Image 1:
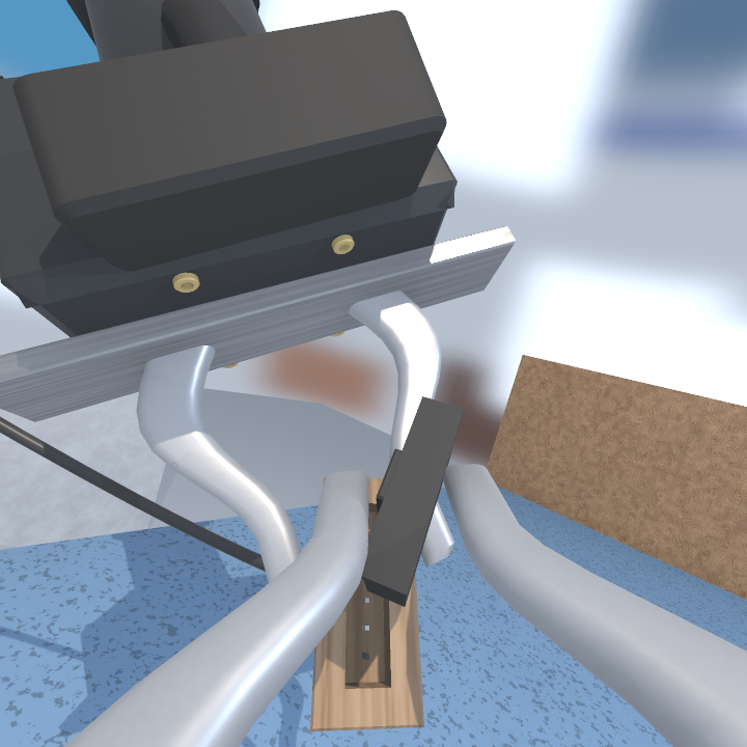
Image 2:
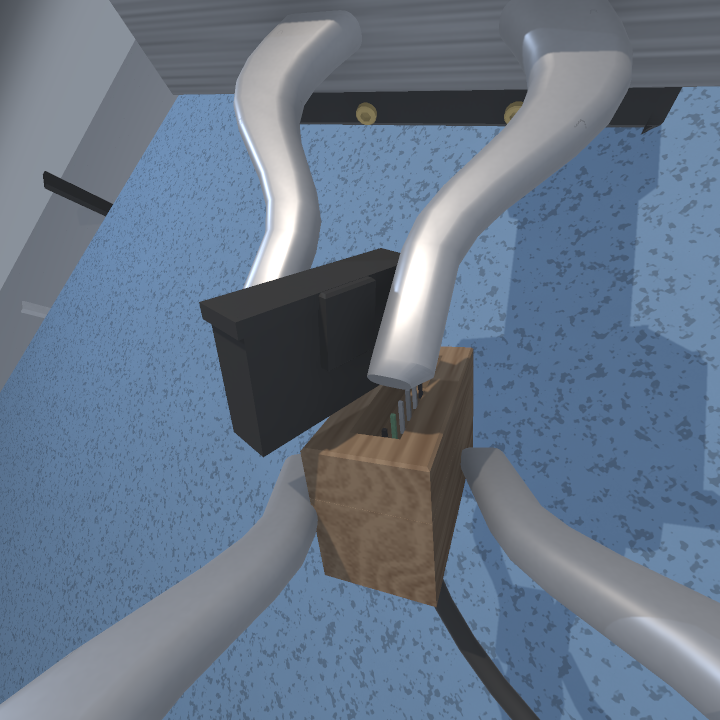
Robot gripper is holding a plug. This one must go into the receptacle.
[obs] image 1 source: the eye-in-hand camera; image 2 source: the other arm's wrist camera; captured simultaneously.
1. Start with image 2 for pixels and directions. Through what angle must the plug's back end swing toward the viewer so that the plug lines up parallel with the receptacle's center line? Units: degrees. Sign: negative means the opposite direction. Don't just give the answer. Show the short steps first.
If it were straight, the plug would be seen about 63° from end-on
It's seen about 54° from end-on
Its back end leans 63 - 54 = 9° toward the viewer, so its leading end points away from the viewer
Answer: -9
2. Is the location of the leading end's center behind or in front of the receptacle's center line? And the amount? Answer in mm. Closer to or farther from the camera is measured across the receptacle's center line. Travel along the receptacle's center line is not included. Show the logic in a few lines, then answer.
Leading end at [329, 398], receptacle at [403, 387]
Gap along the axis ≈ 3.1 mm
Pushed straight in, it lands at [332, 416]
Its miss has a component of 20.4 px toward the viewer
Scale that way ≈ 3.02 px/mm
Offset = 20.4 / 3.02 = 6.8 mm
Answer: 6.8 mm in front
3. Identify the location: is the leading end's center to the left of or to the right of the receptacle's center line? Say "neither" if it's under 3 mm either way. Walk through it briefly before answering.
Leading end at [329, 398], receptacle at [403, 387]
Gap along the axis ≈ 3.1 mm
Pushed straight in, it lands at [332, 416]
Its miss has a component of 73.4 px to the left
Scale that way ≈ 6.25 px/mm
Offset = 73.4 / 6.25 = 11.7 mm
Answer: left
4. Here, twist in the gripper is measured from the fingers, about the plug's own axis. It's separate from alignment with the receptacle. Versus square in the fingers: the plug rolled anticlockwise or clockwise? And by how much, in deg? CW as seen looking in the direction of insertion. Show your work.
Across its leading end, its midline runs from [248, 445] to [390, 362]
Square in the fingers, that would run from [283, 463] to [361, 353]
So it's rolled about 24° clockwise
Answer: 24° clockwise
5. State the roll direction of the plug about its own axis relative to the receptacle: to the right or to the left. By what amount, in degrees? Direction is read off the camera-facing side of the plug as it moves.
22° left
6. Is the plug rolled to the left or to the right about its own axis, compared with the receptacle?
left
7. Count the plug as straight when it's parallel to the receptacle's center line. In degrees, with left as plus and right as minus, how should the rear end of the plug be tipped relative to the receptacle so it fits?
+6°
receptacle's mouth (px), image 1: [367, 586]
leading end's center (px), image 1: [412, 519]
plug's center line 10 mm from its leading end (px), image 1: [413, 501]
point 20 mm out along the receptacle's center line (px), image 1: [382, 576]
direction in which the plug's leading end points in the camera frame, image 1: [0.05, 0.59, 0.81]
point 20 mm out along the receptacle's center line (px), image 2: [394, 267]
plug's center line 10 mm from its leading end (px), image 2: [327, 339]
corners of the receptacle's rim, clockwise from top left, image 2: [405, 353], [442, 355], [400, 439], [349, 432]
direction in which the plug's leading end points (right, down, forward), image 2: [-0.01, 0.86, 0.52]
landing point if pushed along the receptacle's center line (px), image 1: [409, 522]
